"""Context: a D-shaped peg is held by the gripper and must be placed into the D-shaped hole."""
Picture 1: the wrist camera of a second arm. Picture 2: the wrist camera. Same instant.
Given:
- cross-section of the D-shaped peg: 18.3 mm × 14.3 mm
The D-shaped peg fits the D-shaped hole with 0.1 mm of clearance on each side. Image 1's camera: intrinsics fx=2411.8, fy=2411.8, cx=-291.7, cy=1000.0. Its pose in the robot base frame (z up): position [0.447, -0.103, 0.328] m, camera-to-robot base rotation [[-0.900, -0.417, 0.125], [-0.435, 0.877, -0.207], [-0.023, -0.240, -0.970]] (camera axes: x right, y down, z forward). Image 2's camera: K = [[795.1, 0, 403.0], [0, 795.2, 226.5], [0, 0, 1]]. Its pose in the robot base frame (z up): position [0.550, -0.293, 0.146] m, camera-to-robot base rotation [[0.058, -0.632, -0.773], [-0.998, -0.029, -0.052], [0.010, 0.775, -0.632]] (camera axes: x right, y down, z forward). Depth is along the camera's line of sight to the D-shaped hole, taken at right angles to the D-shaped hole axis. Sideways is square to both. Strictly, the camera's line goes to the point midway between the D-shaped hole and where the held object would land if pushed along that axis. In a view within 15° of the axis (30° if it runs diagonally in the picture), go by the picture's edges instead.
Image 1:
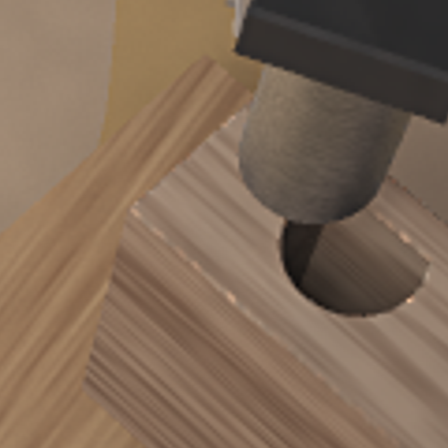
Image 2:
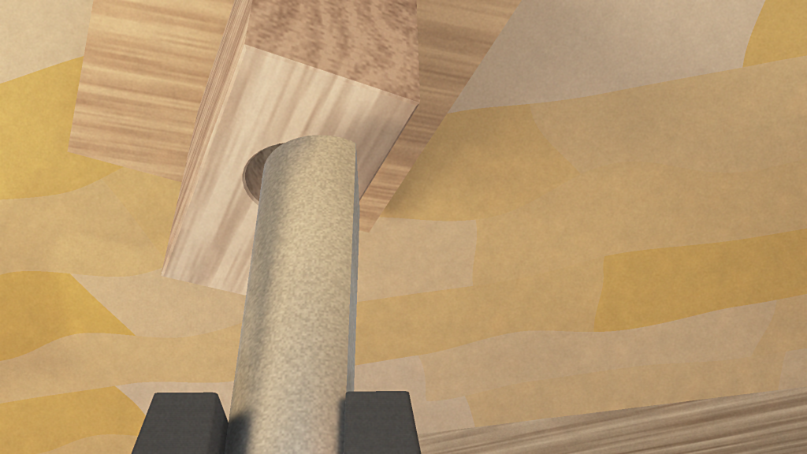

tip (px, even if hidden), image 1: x=311, y=161
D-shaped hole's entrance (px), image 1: x=356, y=248
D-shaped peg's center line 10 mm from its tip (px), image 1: x=329, y=113
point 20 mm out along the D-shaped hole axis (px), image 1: x=396, y=155
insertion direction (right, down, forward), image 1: [0.02, 0.24, 0.97]
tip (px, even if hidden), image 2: x=324, y=174
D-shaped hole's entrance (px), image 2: x=300, y=183
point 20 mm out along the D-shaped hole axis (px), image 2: x=291, y=281
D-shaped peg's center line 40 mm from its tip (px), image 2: x=306, y=417
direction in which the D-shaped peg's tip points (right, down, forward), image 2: [-0.01, -0.77, 0.63]
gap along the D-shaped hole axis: 6.6 mm
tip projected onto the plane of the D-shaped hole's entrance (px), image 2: x=326, y=144
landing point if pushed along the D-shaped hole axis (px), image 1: x=299, y=191
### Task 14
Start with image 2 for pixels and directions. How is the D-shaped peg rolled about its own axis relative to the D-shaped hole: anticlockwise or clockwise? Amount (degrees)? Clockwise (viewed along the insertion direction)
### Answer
anticlockwise, 24°
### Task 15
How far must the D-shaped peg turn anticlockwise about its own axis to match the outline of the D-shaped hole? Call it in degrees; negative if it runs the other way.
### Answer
-24
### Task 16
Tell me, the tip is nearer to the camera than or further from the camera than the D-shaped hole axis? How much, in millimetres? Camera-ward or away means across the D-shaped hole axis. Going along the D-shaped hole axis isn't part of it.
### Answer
nearer, 9.8 mm
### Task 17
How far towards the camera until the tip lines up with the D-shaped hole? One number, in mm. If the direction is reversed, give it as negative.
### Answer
-9.8
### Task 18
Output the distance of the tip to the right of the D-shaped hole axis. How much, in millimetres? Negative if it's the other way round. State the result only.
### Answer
3.5
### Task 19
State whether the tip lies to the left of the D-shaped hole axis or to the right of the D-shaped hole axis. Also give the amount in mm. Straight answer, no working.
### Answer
right, 3.5 mm
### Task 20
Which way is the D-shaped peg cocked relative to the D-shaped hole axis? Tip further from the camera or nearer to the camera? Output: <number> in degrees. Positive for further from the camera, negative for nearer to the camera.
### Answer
0
